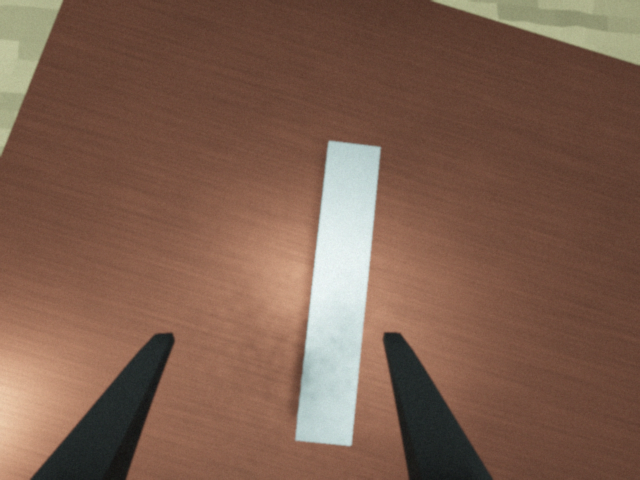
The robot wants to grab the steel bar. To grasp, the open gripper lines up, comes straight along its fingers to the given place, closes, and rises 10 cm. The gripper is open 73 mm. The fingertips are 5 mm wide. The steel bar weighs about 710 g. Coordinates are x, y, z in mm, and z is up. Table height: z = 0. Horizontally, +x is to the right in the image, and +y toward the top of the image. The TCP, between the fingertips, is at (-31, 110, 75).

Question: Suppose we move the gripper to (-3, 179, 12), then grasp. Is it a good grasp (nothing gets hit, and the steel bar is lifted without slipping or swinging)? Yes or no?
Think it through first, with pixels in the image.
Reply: Open fingertips: (275, 185) and (405, 186)
Their height above the table: 12 mm
Way in: clear.
The fingers overlap it by 13 mm from their tips.
Width at the pads: 28 mm
Once gripped, the pads press on it about 5° from head-on.
Weight: about 710 g
Center of mass: (337, 286)
That's more twist than the pads can resist.
Answer: No

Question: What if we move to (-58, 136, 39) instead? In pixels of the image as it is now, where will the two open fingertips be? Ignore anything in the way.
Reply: (147, 263) and (307, 263)

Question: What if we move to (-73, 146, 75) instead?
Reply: (55, 232) and (264, 233)
